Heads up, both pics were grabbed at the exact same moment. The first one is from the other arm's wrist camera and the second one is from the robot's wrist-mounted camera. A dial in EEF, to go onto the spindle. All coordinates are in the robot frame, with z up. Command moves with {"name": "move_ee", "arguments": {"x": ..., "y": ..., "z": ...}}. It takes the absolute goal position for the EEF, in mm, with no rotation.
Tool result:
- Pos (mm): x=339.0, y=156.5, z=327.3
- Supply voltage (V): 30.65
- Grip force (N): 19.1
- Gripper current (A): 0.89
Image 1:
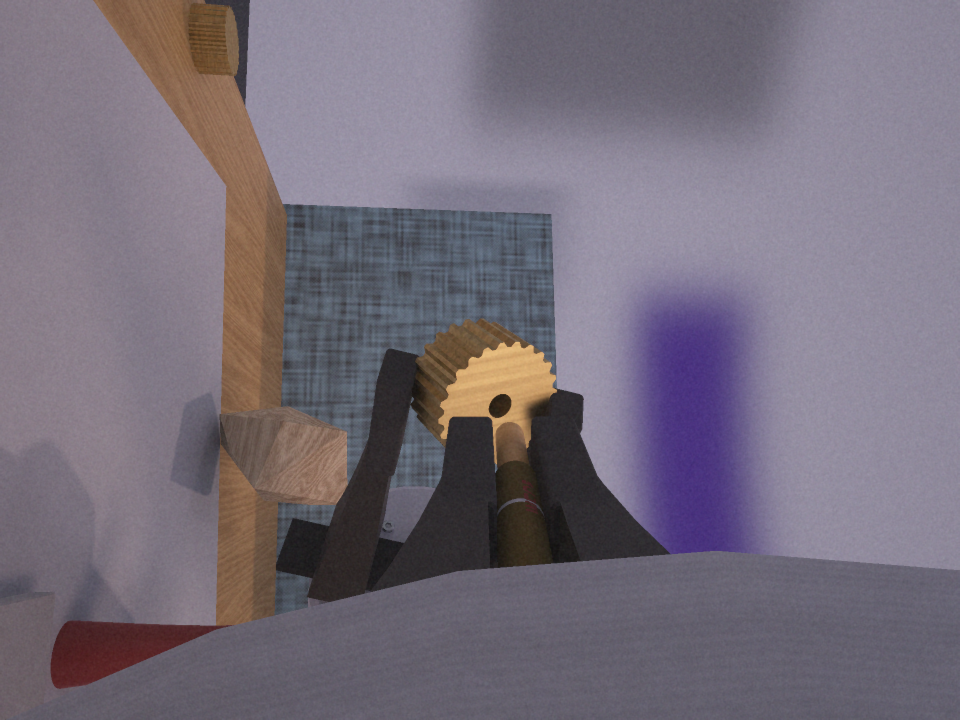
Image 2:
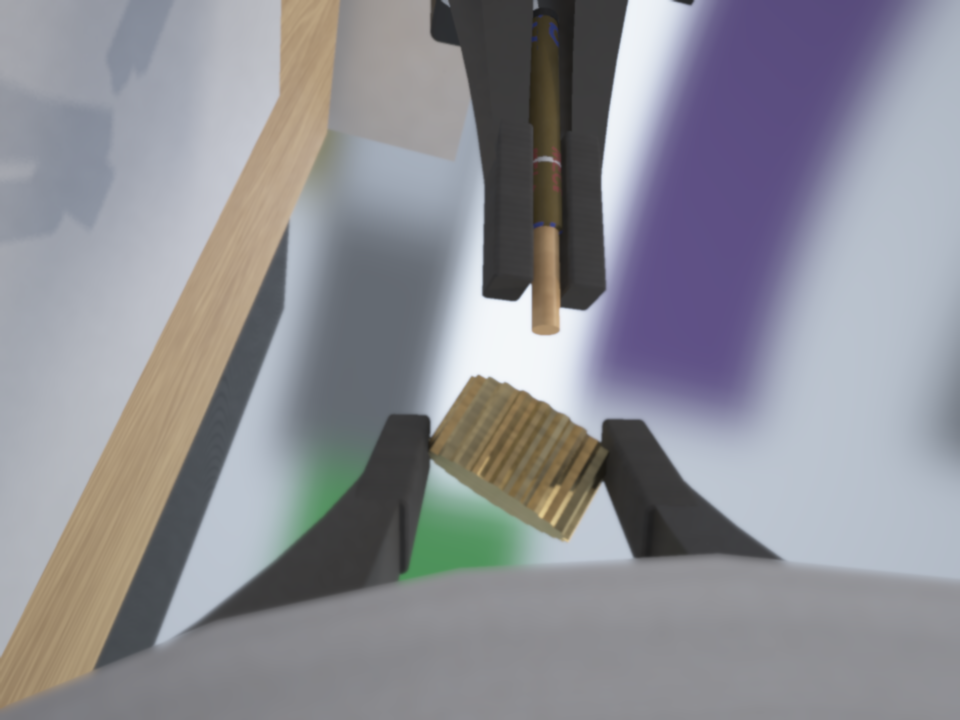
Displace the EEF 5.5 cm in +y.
{"name": "move_ee", "arguments": {"x": 339.0, "y": 211.5, "z": 327.3}}
